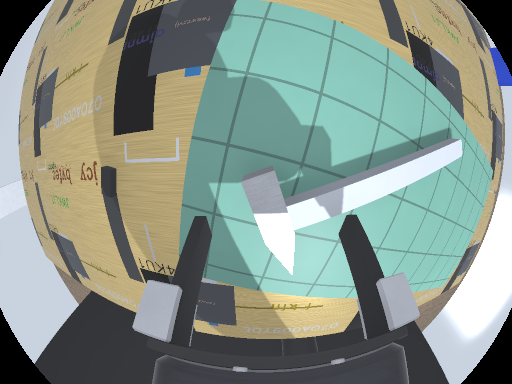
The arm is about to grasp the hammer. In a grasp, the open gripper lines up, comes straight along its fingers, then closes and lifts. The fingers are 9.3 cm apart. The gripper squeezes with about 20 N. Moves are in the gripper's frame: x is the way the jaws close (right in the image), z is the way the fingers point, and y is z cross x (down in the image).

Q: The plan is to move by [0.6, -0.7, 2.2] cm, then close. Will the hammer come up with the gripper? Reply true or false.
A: false

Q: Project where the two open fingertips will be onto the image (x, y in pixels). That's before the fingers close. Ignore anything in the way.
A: [221, 198] and [342, 198]

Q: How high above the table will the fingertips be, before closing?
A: 1.2 cm
